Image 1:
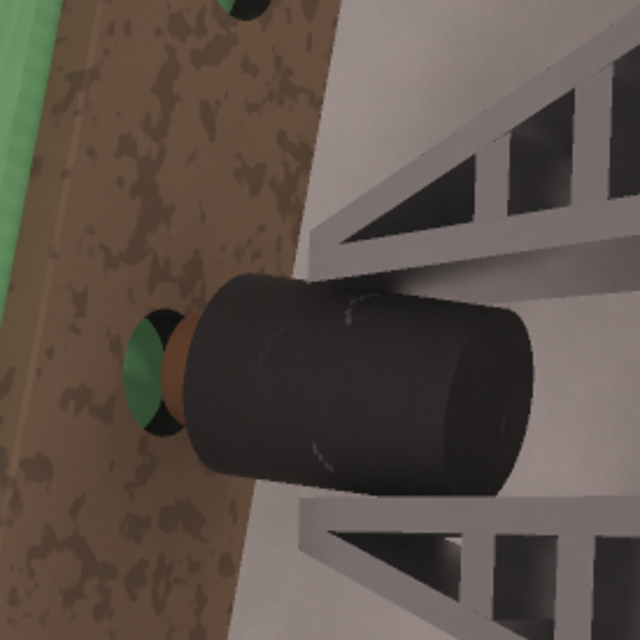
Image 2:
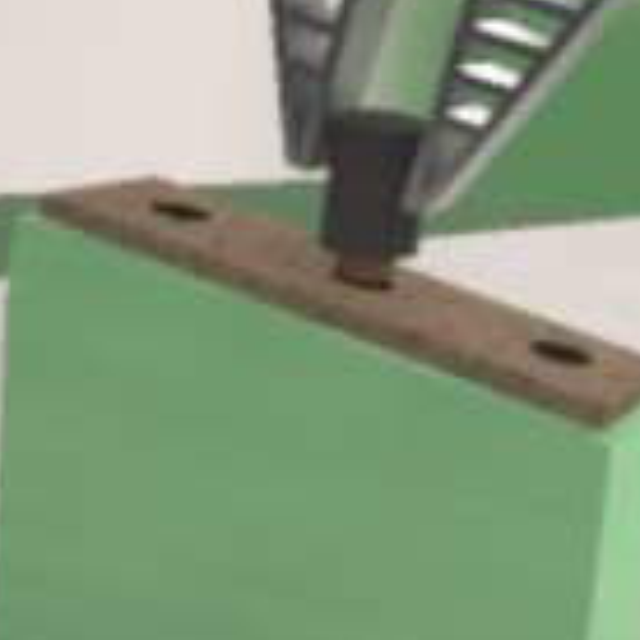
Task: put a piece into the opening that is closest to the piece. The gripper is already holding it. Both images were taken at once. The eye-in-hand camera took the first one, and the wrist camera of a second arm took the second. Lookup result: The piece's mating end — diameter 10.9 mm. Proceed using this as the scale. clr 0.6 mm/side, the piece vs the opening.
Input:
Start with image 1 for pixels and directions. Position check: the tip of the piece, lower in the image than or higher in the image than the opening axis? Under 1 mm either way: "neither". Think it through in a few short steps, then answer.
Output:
Tip at x=193, y=368, opening at x=165, y=373
Gap along the axis ≈ 2.0 mm
Pushed straight in, it lands at x=176, y=368
Its miss has a component of 5.0 px up in the image
Scale that way ≈ 10.67 px/mm
Offset = 5.0 / 10.67 = 0.5 mm
Answer: neither
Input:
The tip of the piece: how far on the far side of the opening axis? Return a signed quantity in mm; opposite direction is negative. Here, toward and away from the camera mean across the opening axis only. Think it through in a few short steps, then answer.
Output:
Image 1: tip at x=193, y=368, opening at x=165, y=373
Image 2: tip at x=366, y=272, opening at x=363, y=279
Let g be the gap along the axis, d the offset away from image 1's camera, and s the offset downward in image 1
s ≈ -0.5 mm
In image 1 it looks 2.6 mm out along the axis: 0.77 g + 0.64 d = 2.6
In image 2 it looks 1.4 mm out along the axis: 0.96 g - 0.28 d + 0.05 s = 1.4
Solving: g = 2.0 mm, d = 1.7 mm
Answer: 1.7
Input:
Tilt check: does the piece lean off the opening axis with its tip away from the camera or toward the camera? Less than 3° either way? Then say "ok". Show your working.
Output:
If it were straight, the piece would be seen about 52° from end-on
It's seen about 56° from end-on
Its tail end leans 56 - 52 = 4° away from the camera, so its tip points toward the camera
Answer: Toward
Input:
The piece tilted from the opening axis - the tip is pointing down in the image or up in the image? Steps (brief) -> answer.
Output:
Tip at x=193, y=368
20 mm back along its center line: x=385, y=395
If it were straight, that would be at x=379, y=368
The difference has a component of 26.8 px down in the image
At about 11.8 px/mm, that's 26.8 / 11.8 = 2.3 mm
Its tail end leans asin(2.3 / 20) = 7° that way, so its tip points up in the image
Answer: Up
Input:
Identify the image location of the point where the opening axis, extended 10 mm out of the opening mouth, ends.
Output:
x=251, y=373
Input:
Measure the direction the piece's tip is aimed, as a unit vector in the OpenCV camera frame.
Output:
[-0.75, -0.19, 0.63]
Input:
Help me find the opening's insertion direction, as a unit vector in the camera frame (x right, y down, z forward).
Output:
[-0.70, -0.09, 0.70]
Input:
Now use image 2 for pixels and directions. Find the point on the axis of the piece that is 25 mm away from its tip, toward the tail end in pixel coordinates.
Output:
x=379, y=143
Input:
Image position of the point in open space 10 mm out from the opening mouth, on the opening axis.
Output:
x=375, y=229
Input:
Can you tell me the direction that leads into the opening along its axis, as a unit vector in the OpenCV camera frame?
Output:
[-0.26, 0.94, 0.21]
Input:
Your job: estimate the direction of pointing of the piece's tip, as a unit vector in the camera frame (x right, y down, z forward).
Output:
[-0.14, 0.95, 0.27]
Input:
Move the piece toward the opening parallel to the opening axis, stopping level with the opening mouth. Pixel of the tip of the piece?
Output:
x=363, y=282
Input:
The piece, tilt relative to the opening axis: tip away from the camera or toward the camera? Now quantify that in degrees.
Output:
Away, 3°
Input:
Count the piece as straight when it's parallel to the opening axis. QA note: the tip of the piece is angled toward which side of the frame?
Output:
Right
